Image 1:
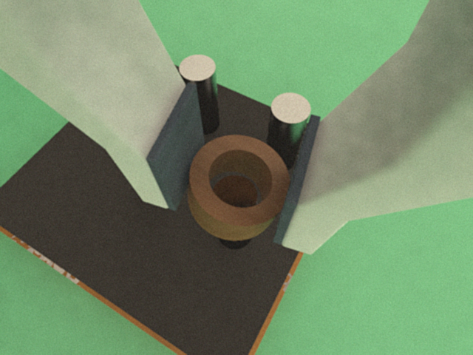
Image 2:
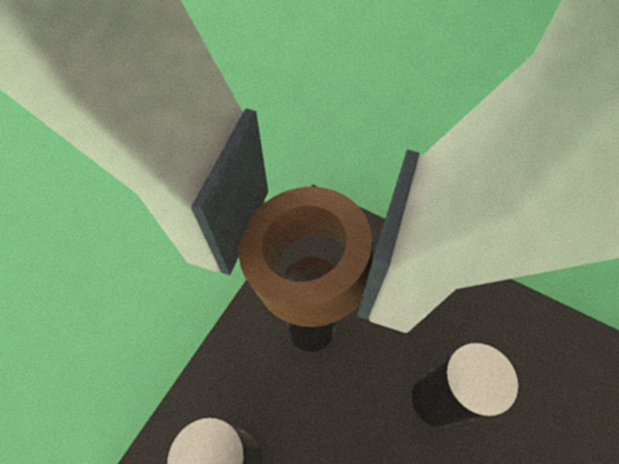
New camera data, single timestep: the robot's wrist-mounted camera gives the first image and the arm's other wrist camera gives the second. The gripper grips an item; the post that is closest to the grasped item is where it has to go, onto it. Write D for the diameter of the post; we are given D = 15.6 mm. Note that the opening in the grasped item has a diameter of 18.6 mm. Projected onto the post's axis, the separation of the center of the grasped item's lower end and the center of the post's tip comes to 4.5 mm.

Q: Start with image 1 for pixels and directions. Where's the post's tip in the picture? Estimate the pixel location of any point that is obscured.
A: (234, 195)
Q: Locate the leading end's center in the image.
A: (233, 196)
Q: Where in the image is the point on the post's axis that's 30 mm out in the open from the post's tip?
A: (234, 145)
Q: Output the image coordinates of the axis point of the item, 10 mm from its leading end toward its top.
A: (238, 183)
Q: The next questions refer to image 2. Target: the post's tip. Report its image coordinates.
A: (312, 285)
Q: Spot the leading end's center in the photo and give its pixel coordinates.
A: (313, 268)
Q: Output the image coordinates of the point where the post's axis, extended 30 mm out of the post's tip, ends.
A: (312, 227)
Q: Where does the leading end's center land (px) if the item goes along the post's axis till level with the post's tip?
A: (313, 275)
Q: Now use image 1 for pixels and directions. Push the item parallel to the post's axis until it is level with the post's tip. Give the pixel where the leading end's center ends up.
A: (233, 202)
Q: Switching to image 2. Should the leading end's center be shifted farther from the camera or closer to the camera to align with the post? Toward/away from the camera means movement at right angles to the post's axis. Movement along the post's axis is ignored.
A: closer
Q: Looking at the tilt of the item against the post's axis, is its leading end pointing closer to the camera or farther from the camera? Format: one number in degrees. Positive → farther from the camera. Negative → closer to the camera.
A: -1
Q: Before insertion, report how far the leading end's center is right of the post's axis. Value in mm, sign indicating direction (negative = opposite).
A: 0.3
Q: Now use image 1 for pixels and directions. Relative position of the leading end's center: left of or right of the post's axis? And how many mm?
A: 0.4 mm left
